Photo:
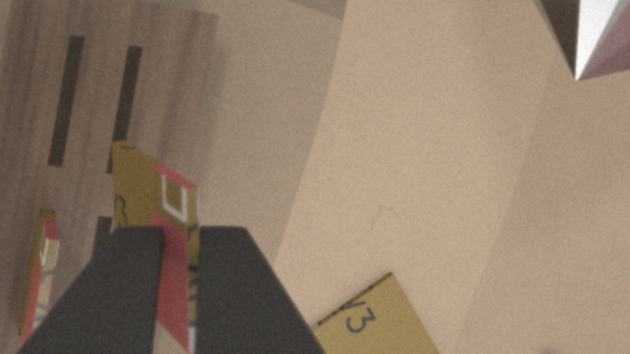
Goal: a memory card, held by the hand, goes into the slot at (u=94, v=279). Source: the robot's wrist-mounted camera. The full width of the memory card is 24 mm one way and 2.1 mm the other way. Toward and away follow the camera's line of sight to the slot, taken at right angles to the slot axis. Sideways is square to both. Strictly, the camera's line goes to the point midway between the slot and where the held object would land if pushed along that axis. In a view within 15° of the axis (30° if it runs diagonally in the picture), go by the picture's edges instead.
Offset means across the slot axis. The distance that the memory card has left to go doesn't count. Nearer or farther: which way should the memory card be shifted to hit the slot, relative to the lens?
Farther
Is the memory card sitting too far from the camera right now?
No
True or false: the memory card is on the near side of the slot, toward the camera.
True
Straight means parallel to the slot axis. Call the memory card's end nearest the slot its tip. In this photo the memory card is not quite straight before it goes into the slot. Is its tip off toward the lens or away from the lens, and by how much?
Toward the lens, 6°
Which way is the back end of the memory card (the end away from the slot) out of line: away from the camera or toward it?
Away from the camera
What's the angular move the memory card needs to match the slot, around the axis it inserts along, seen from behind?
13 degrees clockwise
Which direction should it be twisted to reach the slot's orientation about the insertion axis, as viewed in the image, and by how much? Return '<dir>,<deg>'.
clockwise,13
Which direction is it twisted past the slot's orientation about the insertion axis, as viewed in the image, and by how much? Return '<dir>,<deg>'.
counterclockwise,13
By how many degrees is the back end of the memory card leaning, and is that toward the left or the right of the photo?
9°, toward the right.
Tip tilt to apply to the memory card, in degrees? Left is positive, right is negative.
-9°
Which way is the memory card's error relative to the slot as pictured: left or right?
Right
